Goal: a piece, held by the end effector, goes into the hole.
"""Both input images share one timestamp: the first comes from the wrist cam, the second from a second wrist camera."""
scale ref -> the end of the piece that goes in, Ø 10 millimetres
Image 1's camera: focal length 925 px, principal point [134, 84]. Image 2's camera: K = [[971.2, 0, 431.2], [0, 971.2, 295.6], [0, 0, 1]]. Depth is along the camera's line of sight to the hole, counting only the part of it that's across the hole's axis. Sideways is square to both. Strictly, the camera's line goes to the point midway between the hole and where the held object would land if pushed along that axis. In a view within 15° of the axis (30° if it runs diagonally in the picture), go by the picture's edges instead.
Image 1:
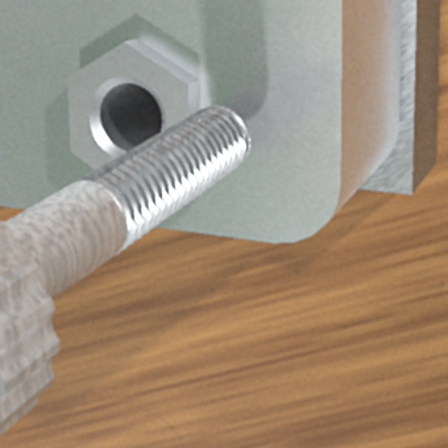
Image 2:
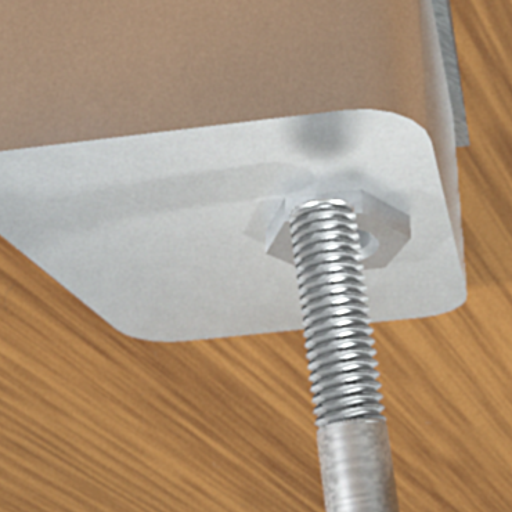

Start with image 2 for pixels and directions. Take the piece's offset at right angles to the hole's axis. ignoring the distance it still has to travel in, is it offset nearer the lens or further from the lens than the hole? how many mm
nearer the lens, 16.4 mm
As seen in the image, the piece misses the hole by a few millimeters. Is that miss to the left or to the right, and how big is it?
To the left, 2.4 mm
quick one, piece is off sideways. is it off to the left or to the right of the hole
to the left
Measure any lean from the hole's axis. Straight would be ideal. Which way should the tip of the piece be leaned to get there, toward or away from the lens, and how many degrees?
Away from the lens, 4°
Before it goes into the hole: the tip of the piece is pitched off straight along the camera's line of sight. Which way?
Toward the lens
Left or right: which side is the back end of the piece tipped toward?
Right
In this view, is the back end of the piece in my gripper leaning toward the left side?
No
